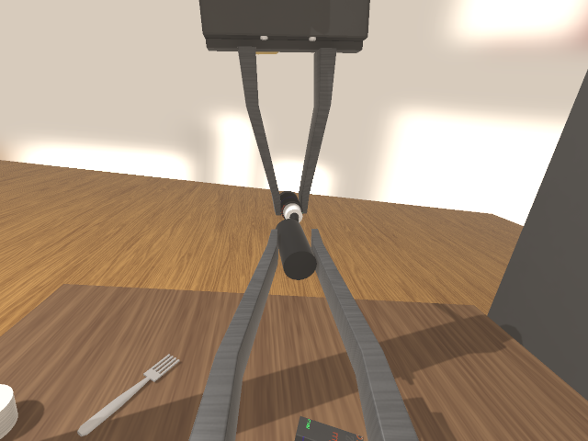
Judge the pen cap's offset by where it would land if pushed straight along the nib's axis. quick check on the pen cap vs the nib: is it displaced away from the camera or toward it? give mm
toward the camera, 3.0 mm
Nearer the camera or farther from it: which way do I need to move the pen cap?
Farther from it.
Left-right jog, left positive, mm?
-7.8 mm
